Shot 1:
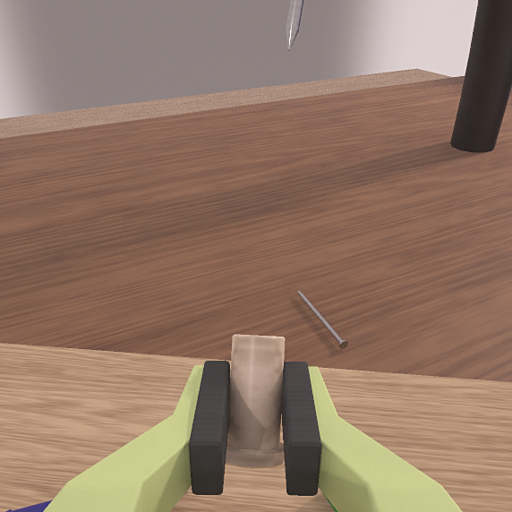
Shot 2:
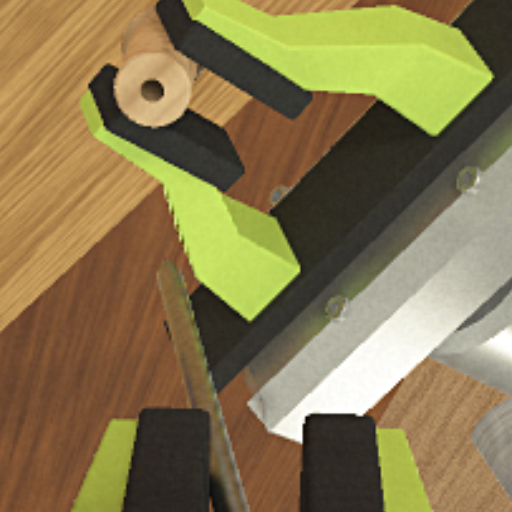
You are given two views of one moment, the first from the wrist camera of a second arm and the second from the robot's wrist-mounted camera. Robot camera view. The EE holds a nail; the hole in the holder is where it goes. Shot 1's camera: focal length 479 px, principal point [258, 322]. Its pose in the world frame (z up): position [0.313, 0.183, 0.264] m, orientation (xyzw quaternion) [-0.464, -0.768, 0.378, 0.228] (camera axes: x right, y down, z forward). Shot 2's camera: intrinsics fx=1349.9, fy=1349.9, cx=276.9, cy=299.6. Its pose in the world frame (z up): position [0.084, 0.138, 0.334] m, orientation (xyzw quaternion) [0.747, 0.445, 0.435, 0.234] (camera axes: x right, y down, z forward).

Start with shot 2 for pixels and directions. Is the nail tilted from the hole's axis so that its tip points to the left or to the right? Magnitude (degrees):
Left, 10 deg
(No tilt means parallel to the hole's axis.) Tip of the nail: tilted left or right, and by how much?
Left by 10°
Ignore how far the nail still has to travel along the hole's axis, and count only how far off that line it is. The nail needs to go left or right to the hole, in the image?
Left
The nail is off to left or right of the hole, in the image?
Right
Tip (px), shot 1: [288, 50]
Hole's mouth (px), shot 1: [258, 335]
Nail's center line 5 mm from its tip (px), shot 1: [293, 25]
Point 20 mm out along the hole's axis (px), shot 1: [263, 245]
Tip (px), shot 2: [165, 260]
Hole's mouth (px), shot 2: [152, 90]
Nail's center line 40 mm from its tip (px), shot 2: [214, 446]
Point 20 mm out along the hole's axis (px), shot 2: [139, 132]
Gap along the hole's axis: 61 mm
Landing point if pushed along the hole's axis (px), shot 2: [196, 100]
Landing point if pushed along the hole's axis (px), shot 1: [274, 336]
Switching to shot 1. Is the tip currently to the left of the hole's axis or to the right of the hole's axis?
Right
